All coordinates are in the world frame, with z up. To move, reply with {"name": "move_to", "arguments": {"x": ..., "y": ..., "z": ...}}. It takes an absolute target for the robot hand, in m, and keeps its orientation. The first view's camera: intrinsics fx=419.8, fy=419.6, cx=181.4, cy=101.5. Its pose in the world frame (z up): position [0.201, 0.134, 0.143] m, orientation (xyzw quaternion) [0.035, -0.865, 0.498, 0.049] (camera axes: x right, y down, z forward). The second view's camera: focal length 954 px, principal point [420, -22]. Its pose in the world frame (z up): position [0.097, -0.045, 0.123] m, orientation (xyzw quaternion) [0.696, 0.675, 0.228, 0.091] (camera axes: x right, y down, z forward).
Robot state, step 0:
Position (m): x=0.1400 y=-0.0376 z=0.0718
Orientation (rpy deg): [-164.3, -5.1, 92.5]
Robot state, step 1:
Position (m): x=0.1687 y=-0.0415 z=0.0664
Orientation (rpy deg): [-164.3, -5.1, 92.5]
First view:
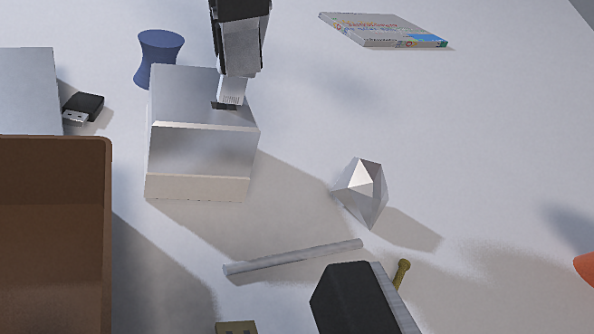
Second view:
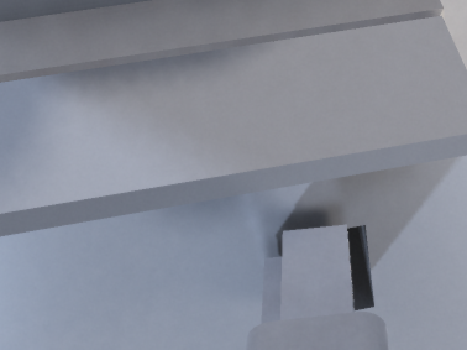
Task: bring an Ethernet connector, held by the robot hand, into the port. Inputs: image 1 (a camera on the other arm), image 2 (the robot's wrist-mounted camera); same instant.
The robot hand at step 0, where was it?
x=0.1400 y=-0.0376 z=0.0718
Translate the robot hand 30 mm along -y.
{"name": "move_to", "arguments": {"x": 0.1687, "y": -0.0715, "z": 0.0664}}
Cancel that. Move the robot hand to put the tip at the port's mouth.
{"name": "move_to", "arguments": {"x": 0.1711, "y": -0.0393, "z": 0.0647}}
